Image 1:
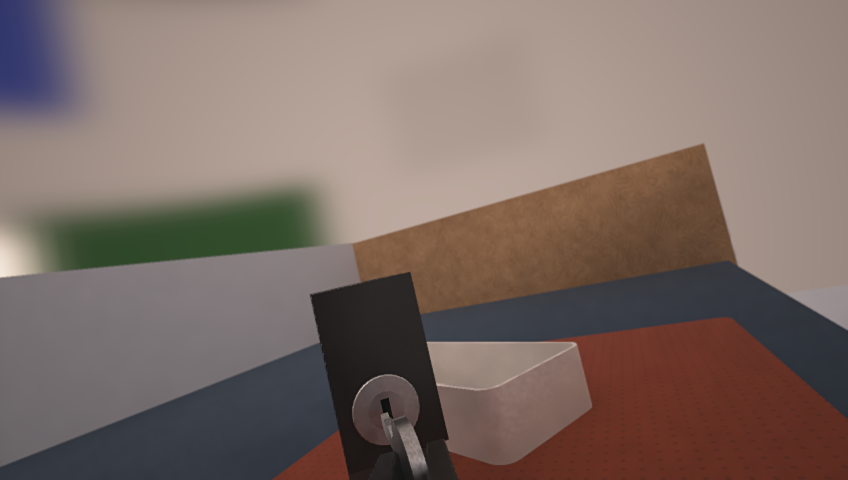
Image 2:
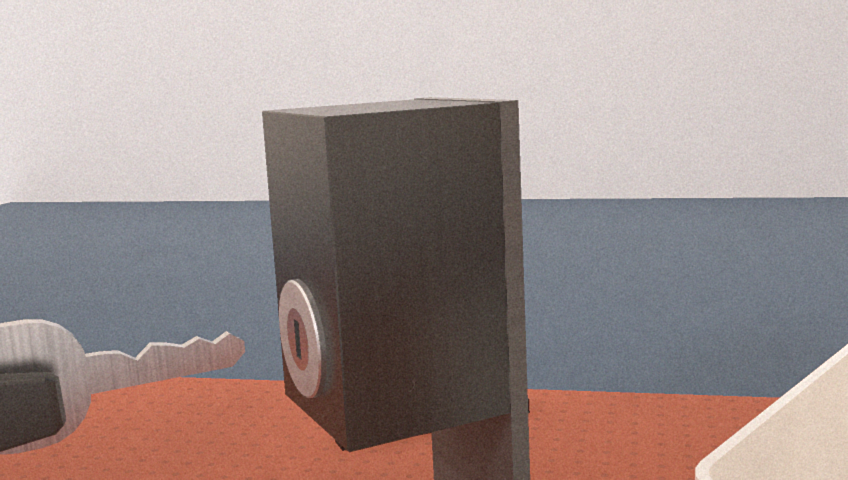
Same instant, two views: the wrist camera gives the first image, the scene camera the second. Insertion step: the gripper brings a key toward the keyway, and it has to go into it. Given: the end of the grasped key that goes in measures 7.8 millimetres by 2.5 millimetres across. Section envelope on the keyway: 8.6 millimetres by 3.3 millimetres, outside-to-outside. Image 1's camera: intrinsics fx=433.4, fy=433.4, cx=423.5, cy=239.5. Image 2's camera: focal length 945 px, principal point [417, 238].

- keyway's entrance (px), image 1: [386, 410]
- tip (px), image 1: [385, 420]
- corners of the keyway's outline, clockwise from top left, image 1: [380, 400], [388, 397], [393, 420], [385, 422]
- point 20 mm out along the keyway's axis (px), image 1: [397, 425]
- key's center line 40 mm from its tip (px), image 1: [409, 464]
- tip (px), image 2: [243, 345]
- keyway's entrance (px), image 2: [297, 339]
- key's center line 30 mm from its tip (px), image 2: [98, 372]
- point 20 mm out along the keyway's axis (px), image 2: [207, 356]
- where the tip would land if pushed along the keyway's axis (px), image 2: [293, 335]
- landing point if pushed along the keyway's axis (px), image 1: [379, 411]

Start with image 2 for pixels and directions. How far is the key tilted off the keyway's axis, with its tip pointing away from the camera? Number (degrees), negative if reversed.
-1

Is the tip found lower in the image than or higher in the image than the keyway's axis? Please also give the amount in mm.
higher, 1 mm

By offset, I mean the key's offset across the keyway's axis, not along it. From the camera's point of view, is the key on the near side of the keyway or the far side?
The far side.

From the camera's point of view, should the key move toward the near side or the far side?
Toward the near side.
